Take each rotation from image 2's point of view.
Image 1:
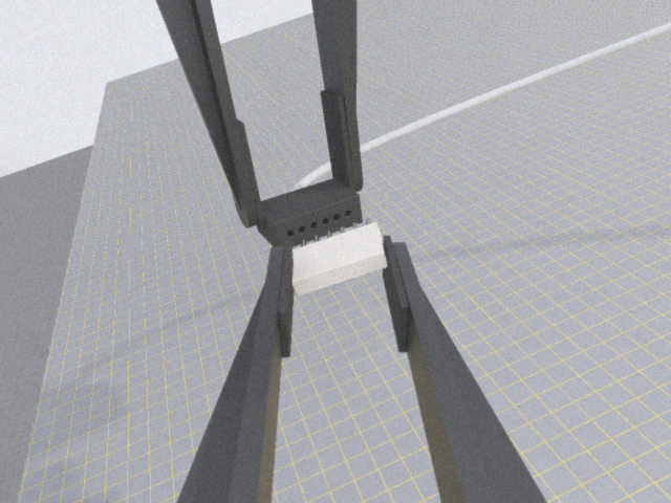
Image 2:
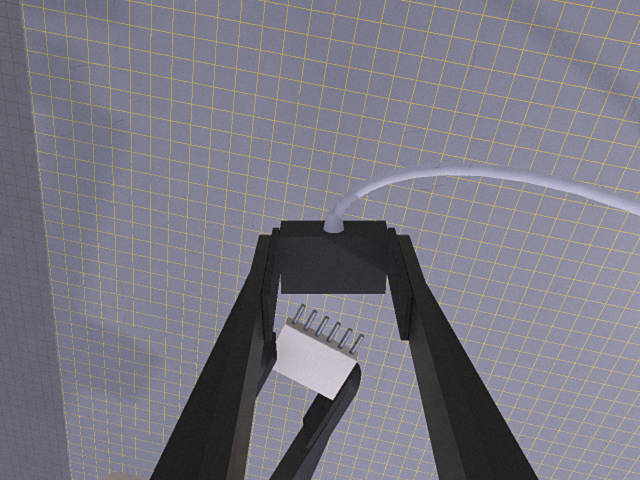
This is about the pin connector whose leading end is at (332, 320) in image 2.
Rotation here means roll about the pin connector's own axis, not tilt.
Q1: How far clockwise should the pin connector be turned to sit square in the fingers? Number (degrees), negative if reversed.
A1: -18
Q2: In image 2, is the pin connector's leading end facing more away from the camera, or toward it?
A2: toward
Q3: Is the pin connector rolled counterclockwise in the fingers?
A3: no
